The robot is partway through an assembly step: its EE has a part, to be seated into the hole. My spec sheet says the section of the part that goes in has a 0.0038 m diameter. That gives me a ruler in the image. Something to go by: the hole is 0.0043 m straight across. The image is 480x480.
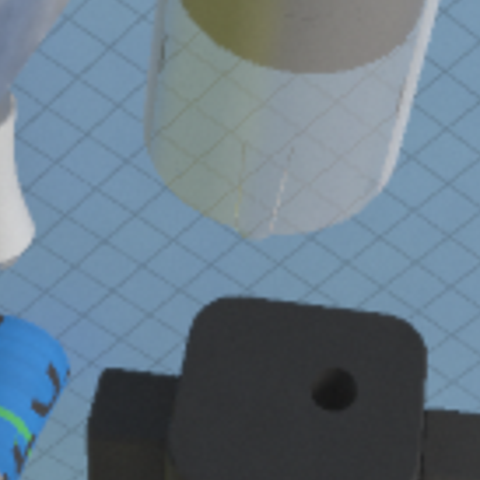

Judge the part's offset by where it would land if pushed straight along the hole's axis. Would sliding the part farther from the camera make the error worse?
No

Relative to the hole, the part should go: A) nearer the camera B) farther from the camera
B

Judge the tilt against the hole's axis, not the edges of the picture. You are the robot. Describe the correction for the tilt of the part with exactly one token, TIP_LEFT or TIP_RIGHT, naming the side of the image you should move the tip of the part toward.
TIP_RIGHT

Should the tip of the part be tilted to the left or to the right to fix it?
The tip should be tilted to the right.

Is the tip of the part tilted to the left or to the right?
The tip is tilted to the left.

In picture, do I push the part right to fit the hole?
Yes
